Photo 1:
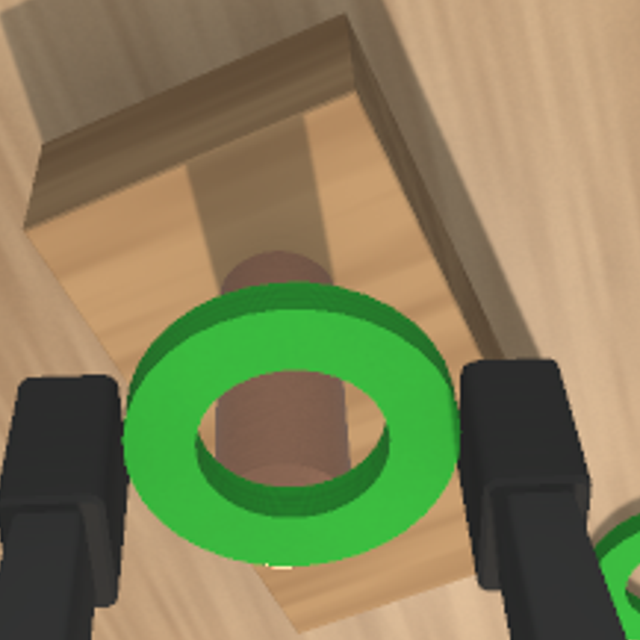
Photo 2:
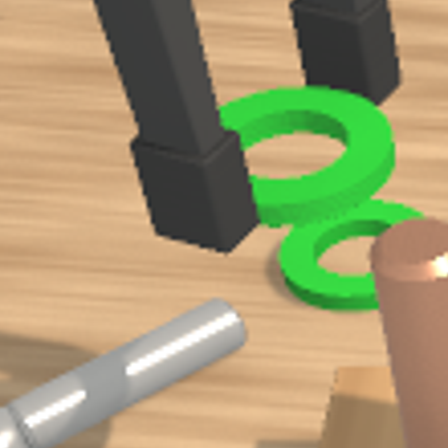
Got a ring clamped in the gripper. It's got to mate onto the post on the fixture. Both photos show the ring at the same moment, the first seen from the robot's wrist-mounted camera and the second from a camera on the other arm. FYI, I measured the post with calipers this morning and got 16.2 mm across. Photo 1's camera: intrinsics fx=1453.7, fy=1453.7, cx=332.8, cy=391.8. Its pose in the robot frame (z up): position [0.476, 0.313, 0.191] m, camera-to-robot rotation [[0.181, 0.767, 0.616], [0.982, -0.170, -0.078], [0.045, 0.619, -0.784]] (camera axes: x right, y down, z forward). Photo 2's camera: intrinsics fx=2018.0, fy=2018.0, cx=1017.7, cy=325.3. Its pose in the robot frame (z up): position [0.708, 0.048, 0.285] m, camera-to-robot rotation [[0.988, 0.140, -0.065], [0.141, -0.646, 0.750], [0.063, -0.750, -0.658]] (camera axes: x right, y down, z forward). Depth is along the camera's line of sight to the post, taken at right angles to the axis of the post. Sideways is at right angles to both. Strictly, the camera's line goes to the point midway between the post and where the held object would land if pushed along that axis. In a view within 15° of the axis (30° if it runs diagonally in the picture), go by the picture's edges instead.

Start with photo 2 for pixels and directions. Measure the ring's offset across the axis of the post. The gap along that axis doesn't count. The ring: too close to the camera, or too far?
Too far
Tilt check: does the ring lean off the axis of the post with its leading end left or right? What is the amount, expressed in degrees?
0°
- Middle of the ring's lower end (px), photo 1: x=291, y=416
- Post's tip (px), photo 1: x=284, y=529
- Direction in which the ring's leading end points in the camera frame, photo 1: [-0.05, -0.62, 0.78]
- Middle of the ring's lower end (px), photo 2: x=293, y=166
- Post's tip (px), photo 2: x=418, y=240
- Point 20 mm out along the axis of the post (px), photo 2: x=401, y=141
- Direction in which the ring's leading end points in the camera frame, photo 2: [-0.07, 0.75, 0.65]
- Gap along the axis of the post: 7.6 mm
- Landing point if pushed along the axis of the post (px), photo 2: x=301, y=203
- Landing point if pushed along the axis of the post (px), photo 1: x=289, y=370
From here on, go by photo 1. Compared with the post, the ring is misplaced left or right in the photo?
Right
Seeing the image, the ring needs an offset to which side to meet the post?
The left
